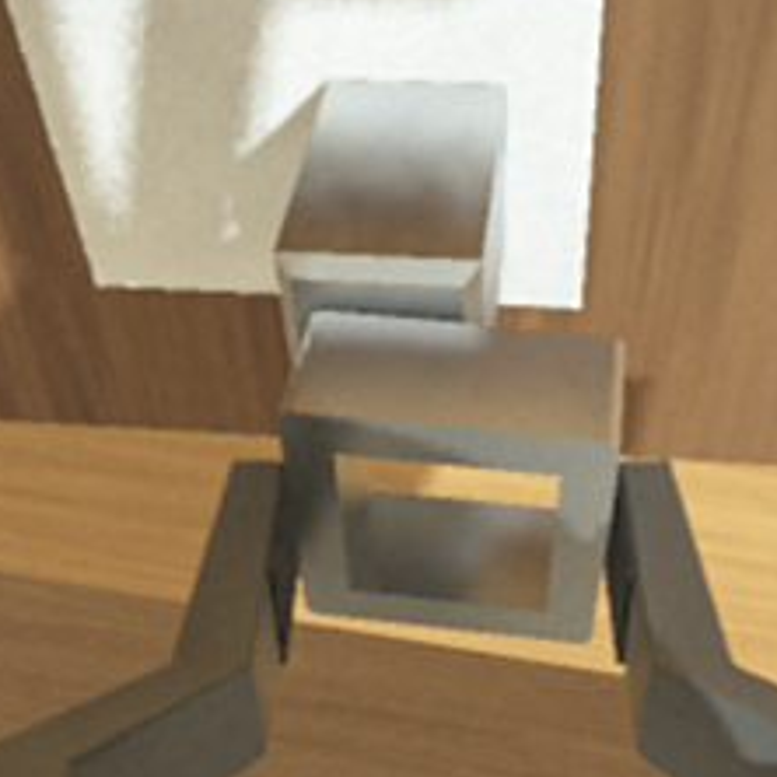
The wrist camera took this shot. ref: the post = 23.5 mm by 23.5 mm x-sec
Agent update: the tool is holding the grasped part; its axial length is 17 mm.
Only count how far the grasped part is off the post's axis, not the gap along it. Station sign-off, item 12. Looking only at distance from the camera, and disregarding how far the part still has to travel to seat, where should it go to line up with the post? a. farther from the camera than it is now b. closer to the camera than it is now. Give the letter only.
b

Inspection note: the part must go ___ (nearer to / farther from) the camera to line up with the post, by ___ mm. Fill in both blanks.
Nearer to, 10 mm

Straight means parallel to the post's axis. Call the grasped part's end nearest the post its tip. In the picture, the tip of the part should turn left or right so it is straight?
left

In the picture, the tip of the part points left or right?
right

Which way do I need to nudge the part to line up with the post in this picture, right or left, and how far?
Left, 12 mm

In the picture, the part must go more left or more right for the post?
More left
